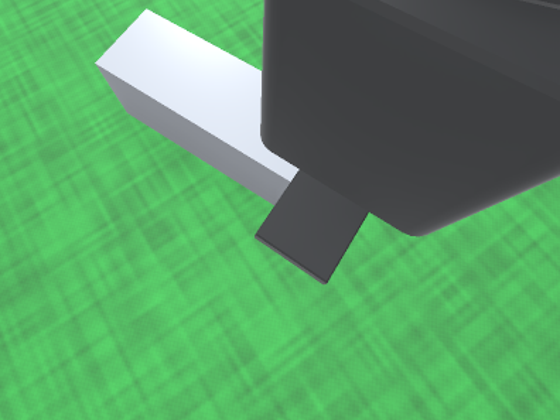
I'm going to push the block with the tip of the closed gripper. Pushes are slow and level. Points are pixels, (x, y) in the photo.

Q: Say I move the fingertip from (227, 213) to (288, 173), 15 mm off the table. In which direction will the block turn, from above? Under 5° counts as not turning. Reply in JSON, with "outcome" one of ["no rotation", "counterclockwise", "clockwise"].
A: {"outcome": "counterclockwise"}
